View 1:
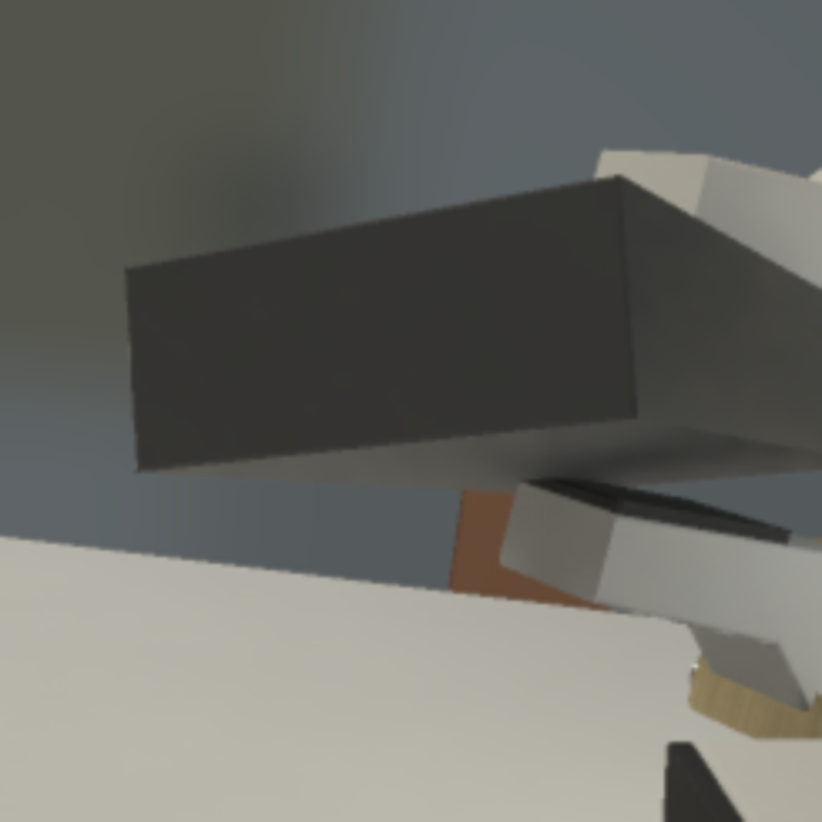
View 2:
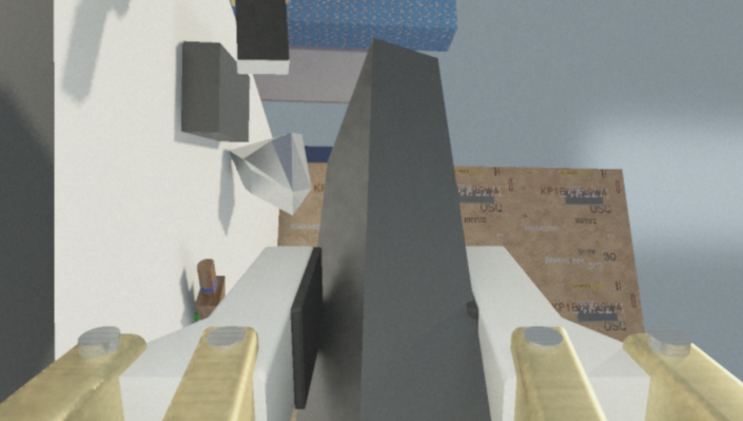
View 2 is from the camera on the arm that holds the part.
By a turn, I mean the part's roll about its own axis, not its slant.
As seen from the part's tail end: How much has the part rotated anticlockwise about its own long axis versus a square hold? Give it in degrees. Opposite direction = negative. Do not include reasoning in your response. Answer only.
-19
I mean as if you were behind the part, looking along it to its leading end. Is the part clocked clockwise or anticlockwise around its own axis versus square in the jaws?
clockwise
